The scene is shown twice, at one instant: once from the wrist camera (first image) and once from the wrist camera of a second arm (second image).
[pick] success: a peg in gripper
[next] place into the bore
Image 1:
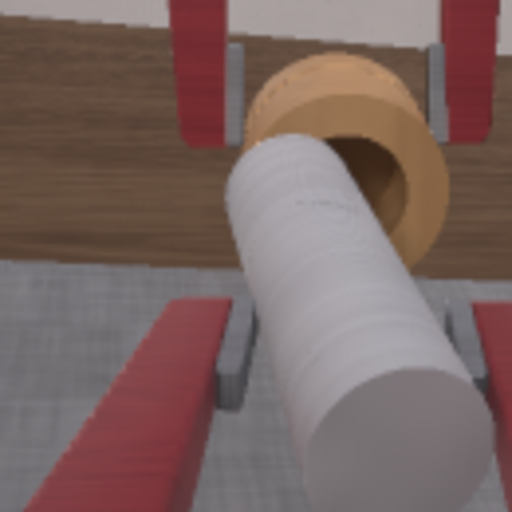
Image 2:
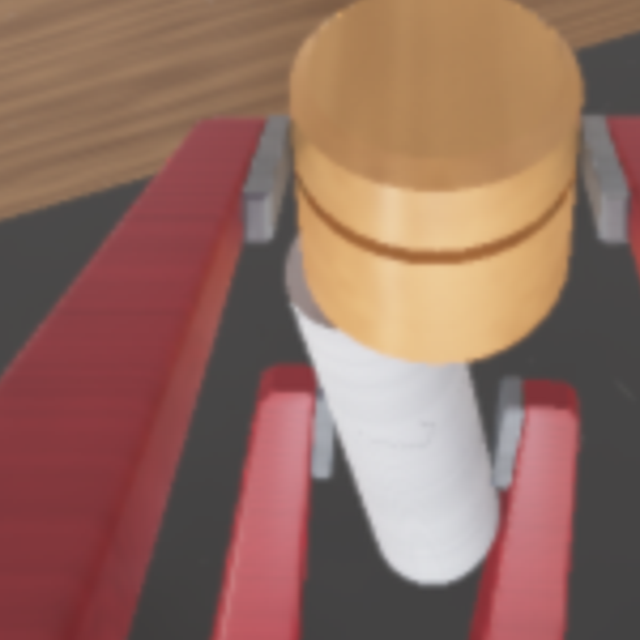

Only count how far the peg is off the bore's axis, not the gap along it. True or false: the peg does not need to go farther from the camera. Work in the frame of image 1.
False

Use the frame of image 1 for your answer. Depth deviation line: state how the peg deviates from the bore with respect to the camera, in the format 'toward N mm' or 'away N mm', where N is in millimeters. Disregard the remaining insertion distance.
toward 2.1 mm

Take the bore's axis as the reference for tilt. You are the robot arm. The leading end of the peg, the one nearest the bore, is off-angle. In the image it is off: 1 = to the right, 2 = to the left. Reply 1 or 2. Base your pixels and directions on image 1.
2

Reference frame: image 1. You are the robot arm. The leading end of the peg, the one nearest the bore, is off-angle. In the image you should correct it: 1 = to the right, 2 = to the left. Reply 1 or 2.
1

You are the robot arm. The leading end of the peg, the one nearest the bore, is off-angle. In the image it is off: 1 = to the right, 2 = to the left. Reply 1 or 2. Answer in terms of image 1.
2

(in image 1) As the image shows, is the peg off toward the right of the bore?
No

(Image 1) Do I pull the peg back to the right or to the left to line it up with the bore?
right

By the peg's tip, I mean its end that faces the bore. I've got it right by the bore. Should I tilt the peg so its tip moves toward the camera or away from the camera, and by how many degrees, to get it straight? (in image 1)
Tip away from the camera, 4°

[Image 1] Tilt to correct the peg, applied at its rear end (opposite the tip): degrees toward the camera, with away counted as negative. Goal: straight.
4°
